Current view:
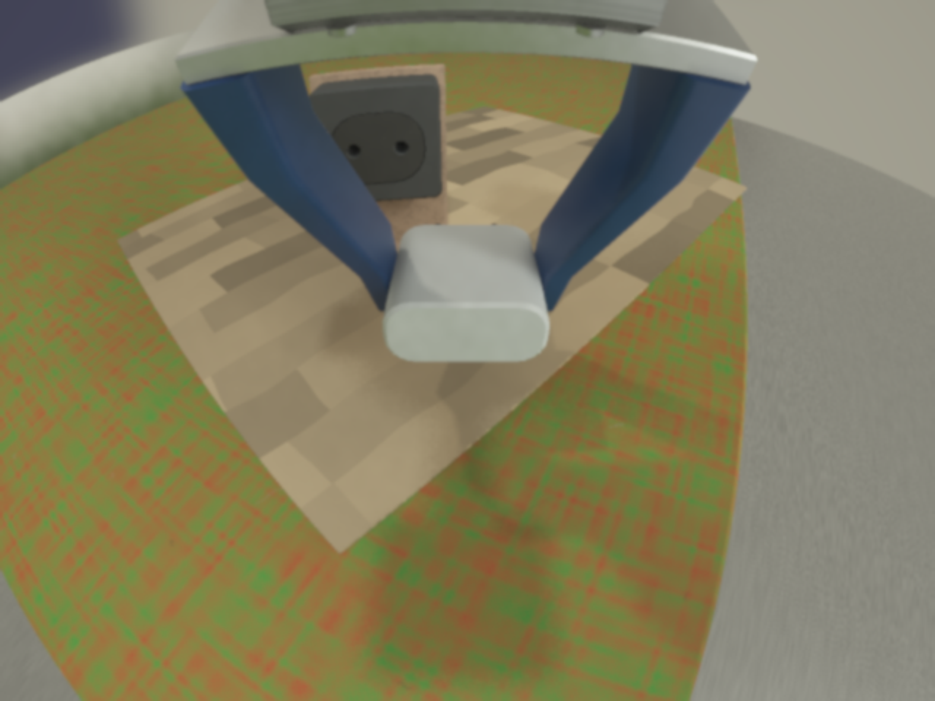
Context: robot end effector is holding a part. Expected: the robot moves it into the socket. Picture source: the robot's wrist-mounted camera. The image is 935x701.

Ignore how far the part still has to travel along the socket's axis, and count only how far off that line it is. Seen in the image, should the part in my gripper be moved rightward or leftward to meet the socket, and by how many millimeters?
Leftward, 31.8 mm

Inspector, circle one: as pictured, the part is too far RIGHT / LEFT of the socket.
Right

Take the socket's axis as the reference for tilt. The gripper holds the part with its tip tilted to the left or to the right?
The tip is tilted to the right.

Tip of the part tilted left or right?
Right

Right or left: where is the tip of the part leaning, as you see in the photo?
right

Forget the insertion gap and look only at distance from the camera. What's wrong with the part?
Too far from the camera.

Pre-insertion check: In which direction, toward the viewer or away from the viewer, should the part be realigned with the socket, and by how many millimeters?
Toward the viewer, 16.8 mm

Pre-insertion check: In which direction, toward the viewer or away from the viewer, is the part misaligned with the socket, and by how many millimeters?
Away from the viewer, 16.8 mm
